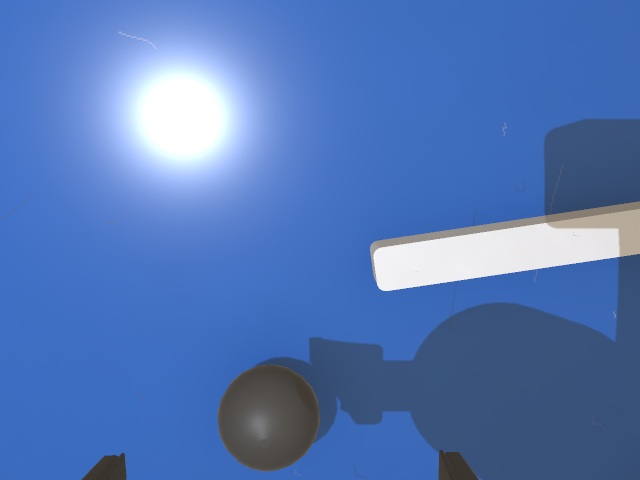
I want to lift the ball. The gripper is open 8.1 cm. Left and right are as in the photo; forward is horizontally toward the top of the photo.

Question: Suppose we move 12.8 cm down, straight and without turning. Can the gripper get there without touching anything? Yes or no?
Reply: Yes

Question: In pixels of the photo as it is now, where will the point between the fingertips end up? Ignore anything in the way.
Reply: (299, 316)

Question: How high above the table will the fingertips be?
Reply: 3.3 cm
